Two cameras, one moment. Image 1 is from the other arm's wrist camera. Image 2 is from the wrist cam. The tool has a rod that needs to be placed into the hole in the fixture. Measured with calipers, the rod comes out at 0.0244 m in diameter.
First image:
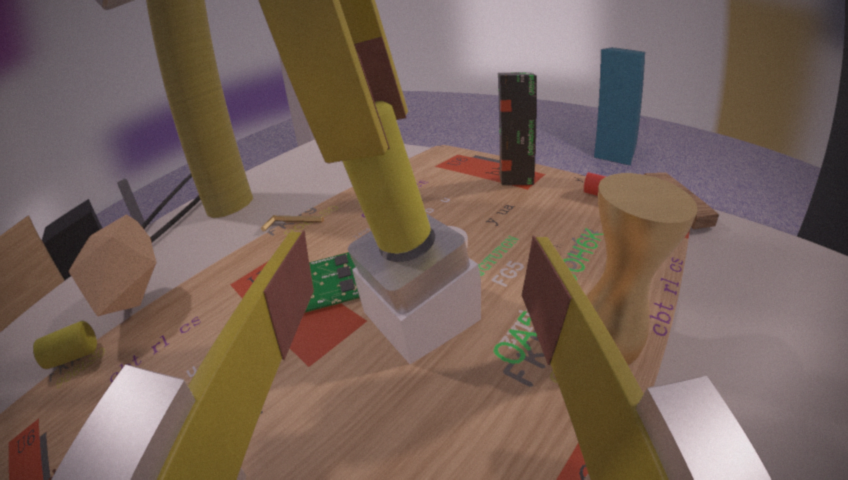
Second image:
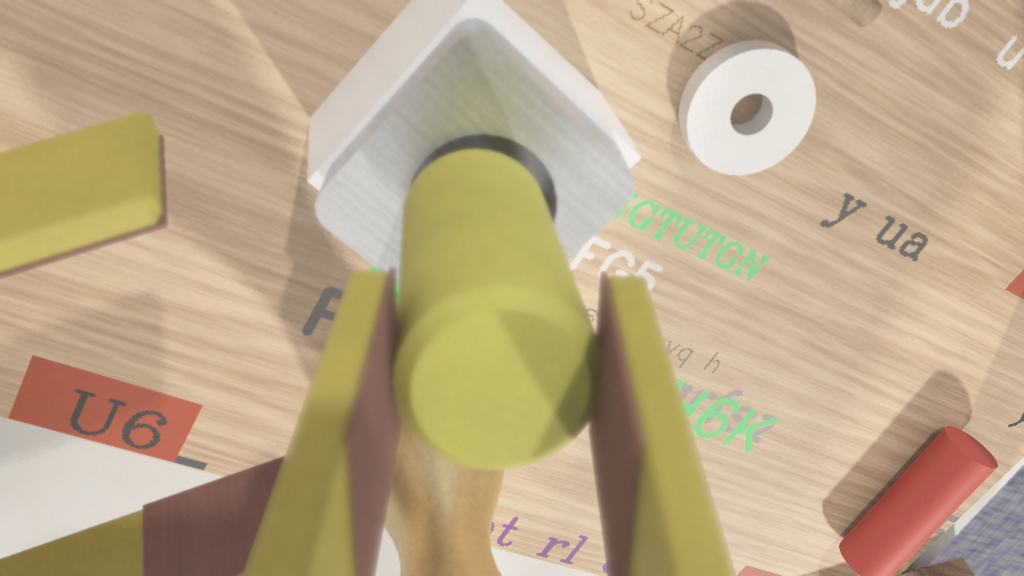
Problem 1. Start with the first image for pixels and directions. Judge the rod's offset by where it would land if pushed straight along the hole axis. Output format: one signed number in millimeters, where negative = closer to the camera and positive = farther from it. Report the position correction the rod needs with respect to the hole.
1.4

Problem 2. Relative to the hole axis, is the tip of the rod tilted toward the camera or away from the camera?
toward

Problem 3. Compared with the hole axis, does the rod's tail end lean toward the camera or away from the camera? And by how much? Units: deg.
away, 3 degrees

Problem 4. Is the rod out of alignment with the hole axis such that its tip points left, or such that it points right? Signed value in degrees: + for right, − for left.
+1
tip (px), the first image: (404, 238)
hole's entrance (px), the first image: (406, 241)
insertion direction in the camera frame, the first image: [0.23, 0.75, 0.62]
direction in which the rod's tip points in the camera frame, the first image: [0.26, 0.78, 0.57]
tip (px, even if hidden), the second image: (474, 215)
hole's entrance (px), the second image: (482, 206)
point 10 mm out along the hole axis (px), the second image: (483, 229)
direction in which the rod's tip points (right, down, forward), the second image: [-0.09, -0.41, 0.91]
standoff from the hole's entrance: 3.3 mm
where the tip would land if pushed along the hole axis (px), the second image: (474, 208)
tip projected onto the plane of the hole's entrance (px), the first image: (406, 243)
